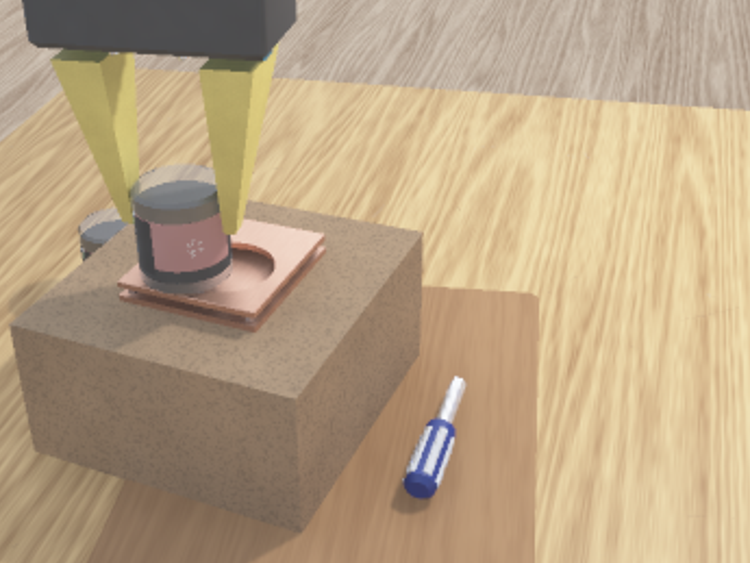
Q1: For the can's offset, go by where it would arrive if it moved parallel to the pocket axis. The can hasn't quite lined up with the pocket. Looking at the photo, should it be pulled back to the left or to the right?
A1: It should be pulled back to the right.
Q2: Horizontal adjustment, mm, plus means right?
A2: 21.2 mm
